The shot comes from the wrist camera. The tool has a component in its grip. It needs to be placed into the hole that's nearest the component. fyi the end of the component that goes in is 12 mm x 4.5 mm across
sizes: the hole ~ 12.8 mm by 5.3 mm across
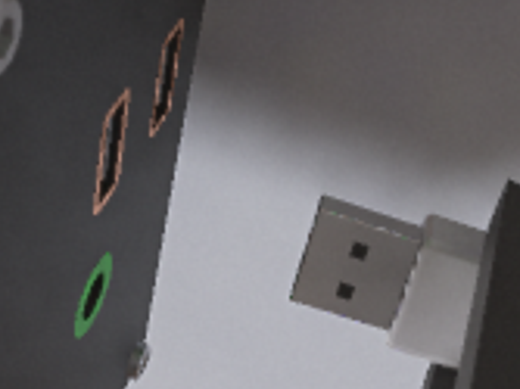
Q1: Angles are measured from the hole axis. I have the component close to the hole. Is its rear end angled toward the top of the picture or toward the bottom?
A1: Top

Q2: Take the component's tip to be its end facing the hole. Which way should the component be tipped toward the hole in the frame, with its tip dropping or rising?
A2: rising

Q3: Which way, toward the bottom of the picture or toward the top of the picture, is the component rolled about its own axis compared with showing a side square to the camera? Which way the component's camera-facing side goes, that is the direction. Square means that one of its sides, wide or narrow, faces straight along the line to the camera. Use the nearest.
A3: down

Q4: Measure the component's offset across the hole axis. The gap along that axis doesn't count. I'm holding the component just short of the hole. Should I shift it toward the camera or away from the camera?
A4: I should shift it away from the camera.

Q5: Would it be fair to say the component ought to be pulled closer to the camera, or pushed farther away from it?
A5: pushed

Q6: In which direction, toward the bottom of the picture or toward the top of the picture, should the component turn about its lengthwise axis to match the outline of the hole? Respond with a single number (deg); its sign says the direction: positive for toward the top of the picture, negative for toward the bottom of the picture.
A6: -16

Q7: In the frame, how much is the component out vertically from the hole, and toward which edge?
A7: 2.0 mm, toward the bottom edge

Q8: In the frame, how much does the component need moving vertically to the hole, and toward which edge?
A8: 2.0 mm, toward the top edge

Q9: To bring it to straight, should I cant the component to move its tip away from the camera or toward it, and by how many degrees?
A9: Tip away from the camera, 6°

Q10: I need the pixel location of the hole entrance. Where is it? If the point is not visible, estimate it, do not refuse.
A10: (110, 153)

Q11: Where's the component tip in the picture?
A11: (305, 247)

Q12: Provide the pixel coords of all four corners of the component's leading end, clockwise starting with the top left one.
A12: (322, 192), (318, 208), (288, 301), (293, 283)

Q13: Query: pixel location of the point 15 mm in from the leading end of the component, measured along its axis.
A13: (430, 287)

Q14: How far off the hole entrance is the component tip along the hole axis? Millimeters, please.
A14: 24.7 mm

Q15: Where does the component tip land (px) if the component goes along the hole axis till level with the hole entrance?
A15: (95, 166)

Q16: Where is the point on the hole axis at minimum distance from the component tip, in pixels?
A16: (313, 231)
